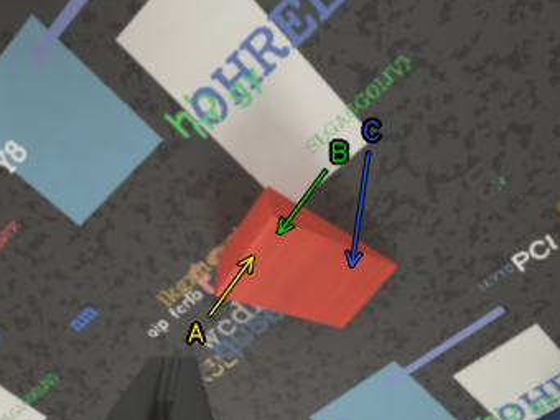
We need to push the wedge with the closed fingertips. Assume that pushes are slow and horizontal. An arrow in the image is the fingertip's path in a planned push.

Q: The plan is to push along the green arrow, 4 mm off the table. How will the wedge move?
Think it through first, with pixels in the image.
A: The push goes from [325, 170] to [279, 232].
In the image, it goes mostly down.
The center of mass is at [291, 261]. Projected to the push's height, it's at [290, 253].
The push's line passes left of the center of mass.
Pushing down, left of the center of mass, turns it counterclockwise.
Answer: It slides, and turns counterclockwise by about 35° (seen from above).
